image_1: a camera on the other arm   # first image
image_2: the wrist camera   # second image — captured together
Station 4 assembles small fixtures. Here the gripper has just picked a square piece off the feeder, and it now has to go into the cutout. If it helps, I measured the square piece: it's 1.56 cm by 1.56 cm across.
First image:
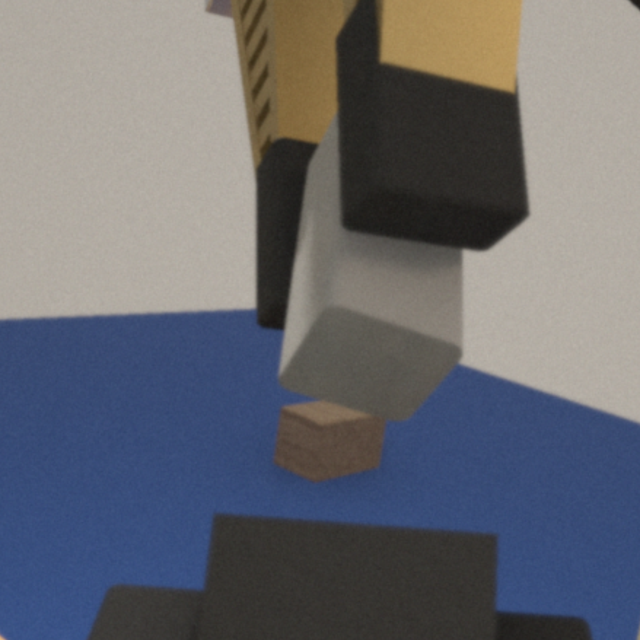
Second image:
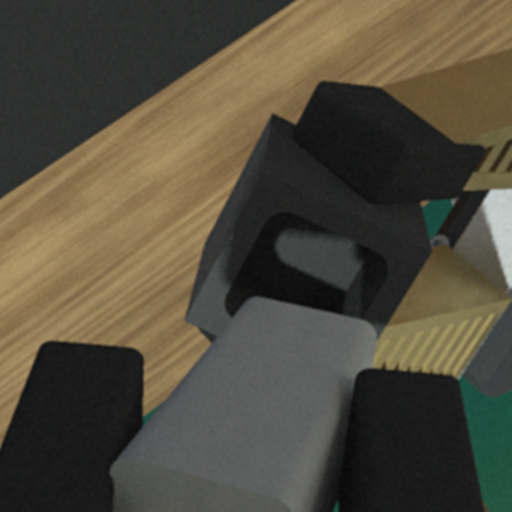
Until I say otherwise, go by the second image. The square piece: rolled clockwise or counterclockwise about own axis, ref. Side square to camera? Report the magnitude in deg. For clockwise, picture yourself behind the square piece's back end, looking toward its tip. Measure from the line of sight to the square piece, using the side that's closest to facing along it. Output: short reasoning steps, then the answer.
Across its tip, its midline runs from (237, 355) to (369, 387)
Square to the camera, that would run from (243, 335) to (362, 407)
So it's rolled about 20° counterclockwise
Answer: Counterclockwise, 20 degrees

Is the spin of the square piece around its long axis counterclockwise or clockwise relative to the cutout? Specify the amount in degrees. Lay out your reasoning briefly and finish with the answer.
Across its tip, its midline runs from (237, 355) to (369, 387)
Matched to the cutout, that would run from (244, 334) to (362, 408)
So it's rolled about 21° counterclockwise
Answer: Counterclockwise, 21 degrees

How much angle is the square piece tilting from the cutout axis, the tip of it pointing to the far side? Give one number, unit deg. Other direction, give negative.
6

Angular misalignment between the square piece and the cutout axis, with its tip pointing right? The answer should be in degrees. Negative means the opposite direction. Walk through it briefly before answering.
Tip at (302, 371)
20 mm back along its center line: (247, 467)
If it were straight, that would be at (298, 494)
The difference has a component of 51.5 px left
At about 10.65 px/mm, that's 51.5 / 10.65 = 4.8 mm
Its back end leans asin(4.8 / 20) = 14° that way, so its tip points right
Answer: 14

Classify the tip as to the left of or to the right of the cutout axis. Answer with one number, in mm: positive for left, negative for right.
0.0
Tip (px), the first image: (368, 368)
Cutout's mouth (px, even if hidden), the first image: (354, 551)
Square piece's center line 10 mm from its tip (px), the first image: (373, 296)
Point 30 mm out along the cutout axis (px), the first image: (375, 276)
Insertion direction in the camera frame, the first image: [-0.06, 0.93, -0.36]
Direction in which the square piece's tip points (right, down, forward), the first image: [-0.04, 0.80, -0.60]
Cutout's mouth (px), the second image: (305, 287)
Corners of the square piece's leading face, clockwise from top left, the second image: (243, 293), (378, 323), (361, 448), (231, 415)
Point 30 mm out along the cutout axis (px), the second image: (300, 431)
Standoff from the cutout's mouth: 19.3 mm
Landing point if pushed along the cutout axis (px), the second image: (305, 287)
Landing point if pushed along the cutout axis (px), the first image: (354, 551)

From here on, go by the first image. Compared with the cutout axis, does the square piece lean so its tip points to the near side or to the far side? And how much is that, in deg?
Near side, 15 degrees

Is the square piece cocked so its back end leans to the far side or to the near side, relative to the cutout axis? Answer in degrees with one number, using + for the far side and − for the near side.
15
